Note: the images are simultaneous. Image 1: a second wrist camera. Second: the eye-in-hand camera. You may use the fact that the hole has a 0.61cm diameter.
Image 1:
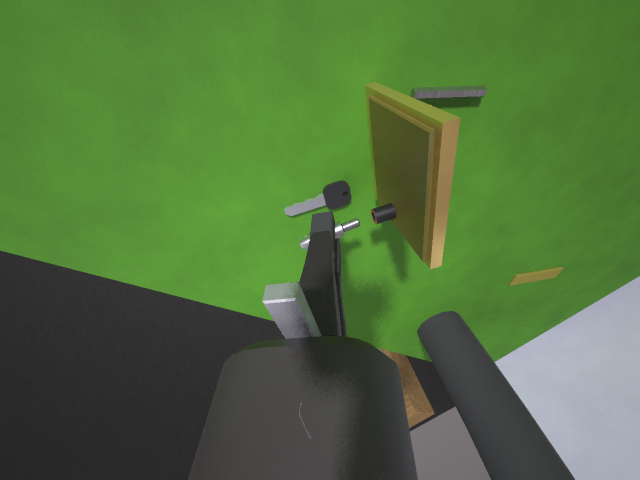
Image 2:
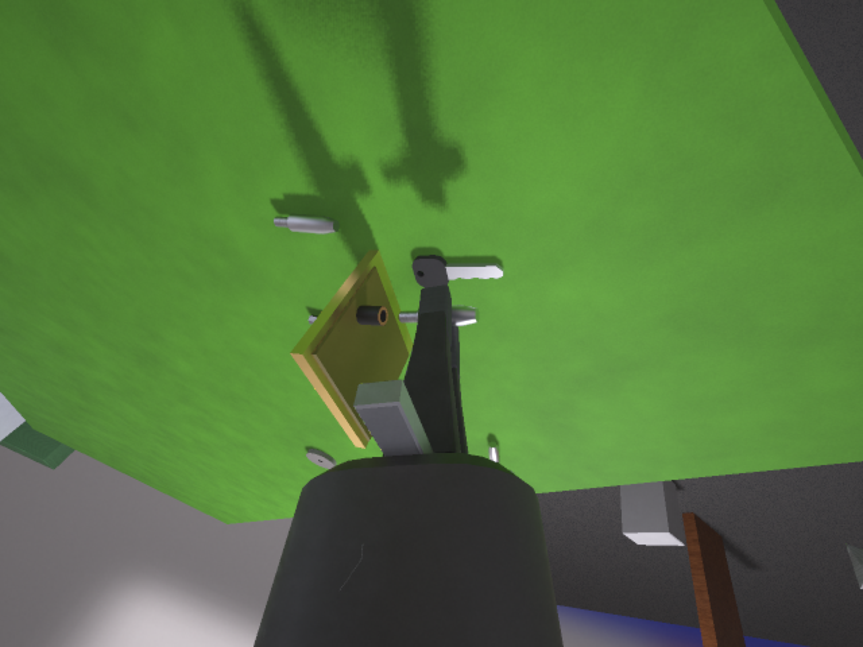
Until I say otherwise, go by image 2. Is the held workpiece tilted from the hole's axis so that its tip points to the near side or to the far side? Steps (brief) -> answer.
If it were straight, the held workpiece would be seen about 63° from end-on
It's seen about 60° from end-on
Its rear end leans 63 - 60 = 3° to the near side, so its tip points to the far side
Answer: far side
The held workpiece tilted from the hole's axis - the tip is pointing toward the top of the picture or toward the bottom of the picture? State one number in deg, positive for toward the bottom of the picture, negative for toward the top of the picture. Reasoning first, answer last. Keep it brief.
Tip at x=400, y=316
30 mm back along its center line: x=460, y=315
If it were straight, that would be at x=462, y=320
The difference has a component of 4.6 px toward the top of the picture
At about 2.31 px/mm, that's 4.6 / 2.31 = 2.0 mm
Its rear end leans asin(2.0 / 30) = 4° that way, so its tip points toward the bottom of the picture
Answer: +4
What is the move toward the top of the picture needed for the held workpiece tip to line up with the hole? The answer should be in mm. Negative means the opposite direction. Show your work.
Tip at x=400, y=316, hole at x=383, y=316
Gap along the axis ≈ 9.2 mm
Pushed straight in, it lands at x=383, y=316
Its miss has a component of 0.0 px toward the top of the picture
Scale that way ≈ 2.1 px/mm
Offset = 0.0 / 2.1 = 0.0 mm
Answer: 0.0
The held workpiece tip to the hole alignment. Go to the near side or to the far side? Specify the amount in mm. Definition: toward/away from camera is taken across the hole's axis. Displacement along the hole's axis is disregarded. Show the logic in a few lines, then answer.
Image 2: tip at x=400, y=316, hole at x=383, y=316
Image 1: tip at x=359, y=221, hole at x=373, y=216
Let g be the gap along the axis, d the offset away from image 2's camera, and s the offset downward in image 2
s ≈ 0.0 mm
In image 2 it looks 8.0 mm out along the axis: 0.87 g + 0.49 d = 8.0
In image 1 it looks 0.1 mm across the axis (down is positive): -0.99 d - 0.12 s = 0.1
Solving: g = 9.3 mm, d = -0.1 mm
Answer: far side, 0.1 mm
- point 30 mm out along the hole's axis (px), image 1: x=325, y=232
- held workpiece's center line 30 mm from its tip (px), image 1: x=312, y=240
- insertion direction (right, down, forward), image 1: [0.95, -0.30, 0.03]
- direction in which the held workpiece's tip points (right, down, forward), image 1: [0.93, -0.37, -0.03]
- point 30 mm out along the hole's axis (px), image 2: x=442, y=319
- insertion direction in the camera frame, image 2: [-0.93, -0.05, 0.37]
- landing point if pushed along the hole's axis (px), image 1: x=373, y=216
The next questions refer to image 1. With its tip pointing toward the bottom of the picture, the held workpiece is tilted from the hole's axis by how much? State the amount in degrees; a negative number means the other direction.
-4
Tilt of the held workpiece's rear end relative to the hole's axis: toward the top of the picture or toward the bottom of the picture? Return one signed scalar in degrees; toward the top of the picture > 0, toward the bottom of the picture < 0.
-4
